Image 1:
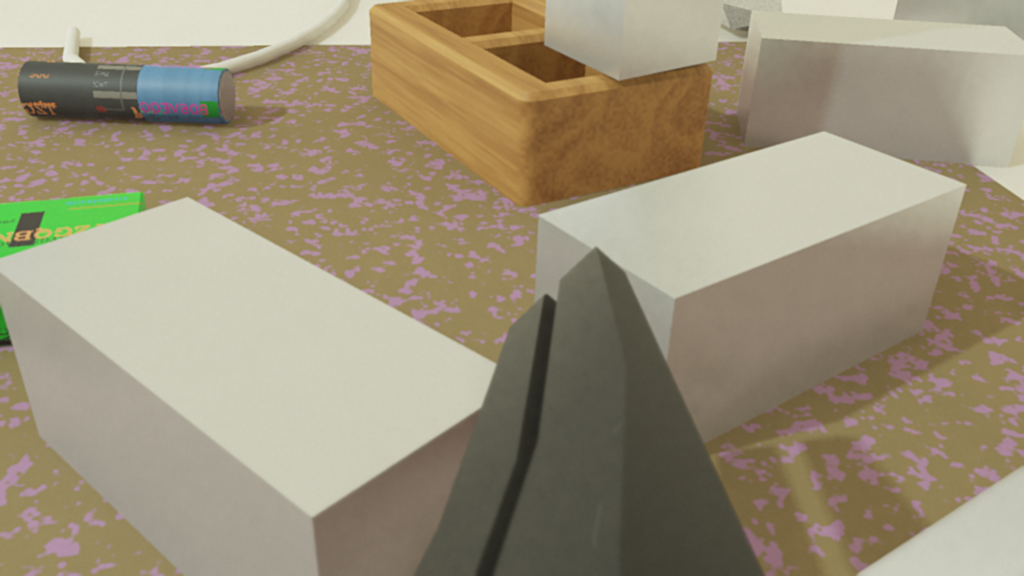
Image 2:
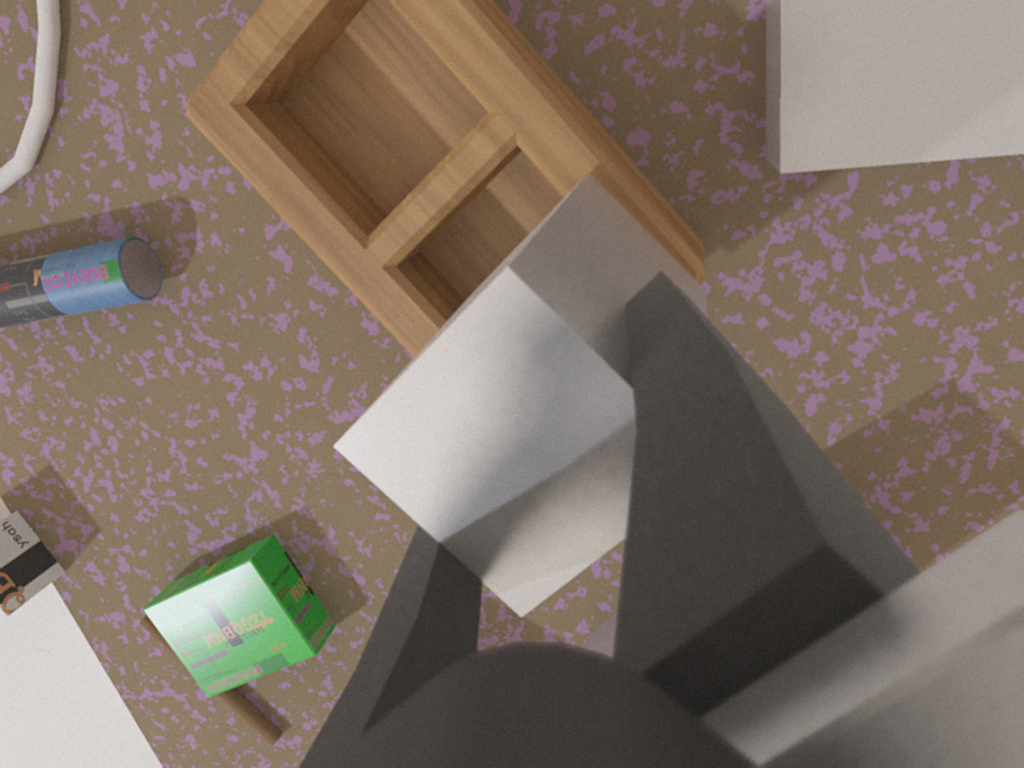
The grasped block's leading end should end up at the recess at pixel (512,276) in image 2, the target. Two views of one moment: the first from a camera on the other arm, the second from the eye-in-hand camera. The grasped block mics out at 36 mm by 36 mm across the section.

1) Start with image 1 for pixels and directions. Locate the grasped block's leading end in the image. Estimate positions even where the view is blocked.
[628, 52]
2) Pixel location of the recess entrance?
[569, 52]
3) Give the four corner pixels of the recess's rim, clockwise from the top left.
[478, 42], [588, 29], [665, 62], [548, 80]
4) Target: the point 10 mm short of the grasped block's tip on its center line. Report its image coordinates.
[631, 18]
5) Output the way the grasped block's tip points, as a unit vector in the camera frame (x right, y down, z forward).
[-0.03, 0.85, 0.53]
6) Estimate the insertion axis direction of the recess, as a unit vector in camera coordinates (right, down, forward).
[-0.03, 0.86, 0.50]
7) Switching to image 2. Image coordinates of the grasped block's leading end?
[589, 288]
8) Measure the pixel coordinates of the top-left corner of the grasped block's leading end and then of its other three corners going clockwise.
[588, 172], [706, 290], [589, 394], [478, 286]
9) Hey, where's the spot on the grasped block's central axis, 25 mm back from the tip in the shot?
[574, 322]
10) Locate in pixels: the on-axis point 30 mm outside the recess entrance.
[481, 309]
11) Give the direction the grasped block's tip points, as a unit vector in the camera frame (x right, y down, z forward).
[0.20, -0.37, 0.91]
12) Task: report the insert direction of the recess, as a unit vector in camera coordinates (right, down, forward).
[0.20, -0.34, 0.92]
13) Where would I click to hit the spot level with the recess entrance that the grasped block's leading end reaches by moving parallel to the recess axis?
[590, 286]
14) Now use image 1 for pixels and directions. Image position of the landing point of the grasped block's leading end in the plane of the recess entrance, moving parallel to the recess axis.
[628, 59]
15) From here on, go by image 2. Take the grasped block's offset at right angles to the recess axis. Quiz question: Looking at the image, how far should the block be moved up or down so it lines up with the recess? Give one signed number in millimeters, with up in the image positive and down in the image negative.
+1.6 mm
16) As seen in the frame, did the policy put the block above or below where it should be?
Below
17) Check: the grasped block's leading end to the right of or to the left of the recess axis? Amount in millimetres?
17.9 mm right
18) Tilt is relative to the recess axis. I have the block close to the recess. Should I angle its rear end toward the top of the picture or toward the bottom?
Top
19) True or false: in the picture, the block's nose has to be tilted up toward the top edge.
False
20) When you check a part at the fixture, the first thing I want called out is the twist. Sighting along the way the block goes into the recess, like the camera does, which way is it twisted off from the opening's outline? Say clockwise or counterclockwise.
counterclockwise
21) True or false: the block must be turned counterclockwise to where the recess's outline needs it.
False
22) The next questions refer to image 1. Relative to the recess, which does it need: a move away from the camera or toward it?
away
